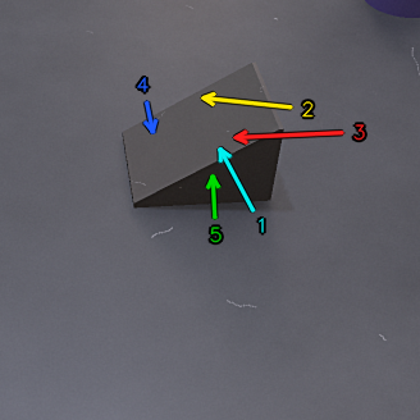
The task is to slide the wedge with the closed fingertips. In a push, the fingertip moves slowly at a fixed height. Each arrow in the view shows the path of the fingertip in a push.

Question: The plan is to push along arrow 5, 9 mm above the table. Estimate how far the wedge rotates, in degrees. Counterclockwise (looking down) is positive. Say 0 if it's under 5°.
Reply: 0
